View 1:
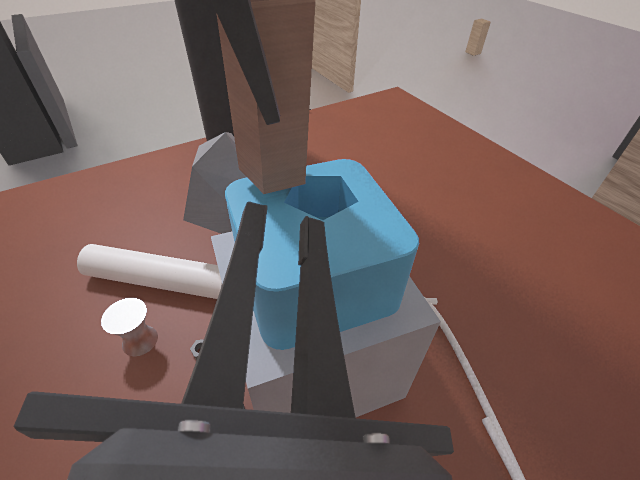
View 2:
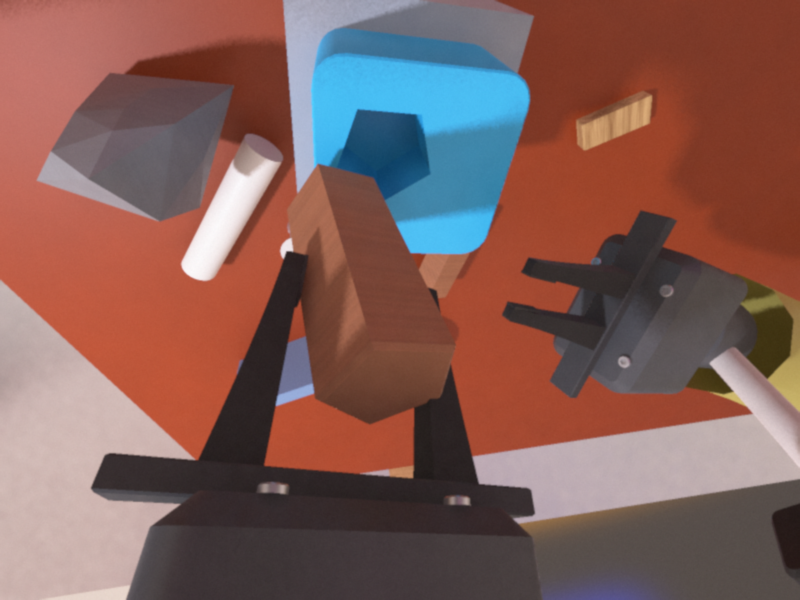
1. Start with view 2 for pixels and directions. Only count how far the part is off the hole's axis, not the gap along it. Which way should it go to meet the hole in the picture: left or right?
Right
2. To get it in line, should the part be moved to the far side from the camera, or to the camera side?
To the camera side, 15 mm.
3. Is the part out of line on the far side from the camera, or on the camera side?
On the far side from the camera, 15 mm.
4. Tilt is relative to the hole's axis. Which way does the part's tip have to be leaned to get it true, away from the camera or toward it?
Away
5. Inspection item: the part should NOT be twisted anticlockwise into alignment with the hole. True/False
False
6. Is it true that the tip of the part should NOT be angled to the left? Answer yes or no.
yes
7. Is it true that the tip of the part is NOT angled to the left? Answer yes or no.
no
